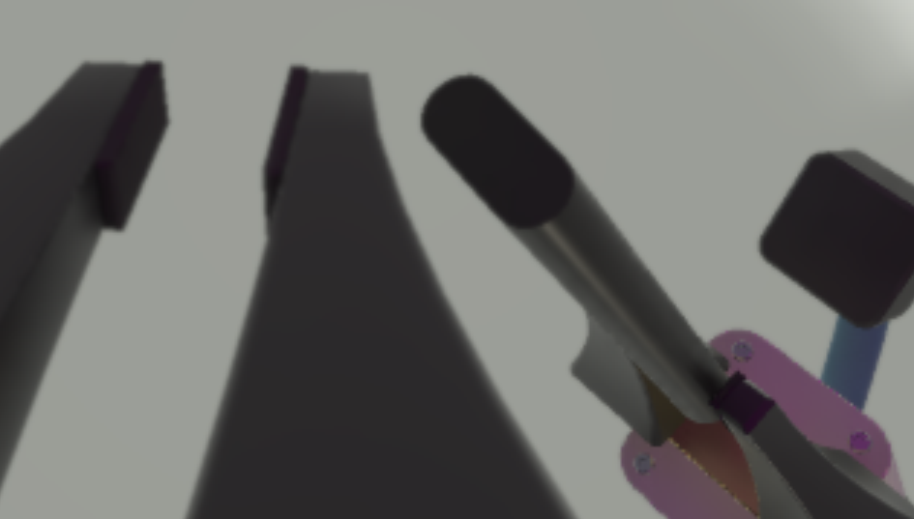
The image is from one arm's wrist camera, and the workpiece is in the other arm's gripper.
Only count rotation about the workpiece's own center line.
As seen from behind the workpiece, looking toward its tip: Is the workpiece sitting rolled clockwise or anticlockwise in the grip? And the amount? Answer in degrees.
Anticlockwise, 7°
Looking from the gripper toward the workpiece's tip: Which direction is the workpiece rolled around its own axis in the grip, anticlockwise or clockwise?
Anticlockwise
